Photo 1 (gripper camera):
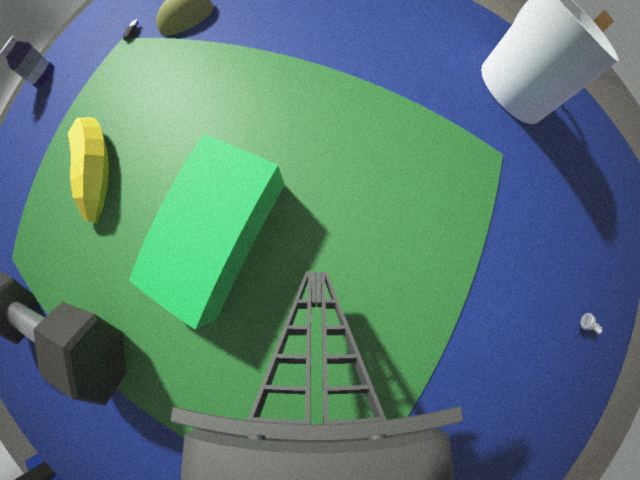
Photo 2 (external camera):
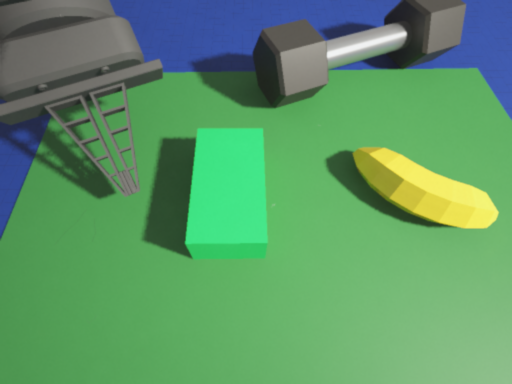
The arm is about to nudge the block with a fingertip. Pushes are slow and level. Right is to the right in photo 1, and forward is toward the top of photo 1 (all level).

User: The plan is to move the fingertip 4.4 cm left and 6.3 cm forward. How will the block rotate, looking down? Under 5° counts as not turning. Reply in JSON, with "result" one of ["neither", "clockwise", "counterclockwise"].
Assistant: {"result": "counterclockwise"}

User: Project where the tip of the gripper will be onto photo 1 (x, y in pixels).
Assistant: [235, 154]

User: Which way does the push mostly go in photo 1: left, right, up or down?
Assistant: up

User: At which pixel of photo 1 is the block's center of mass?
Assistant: [205, 229]
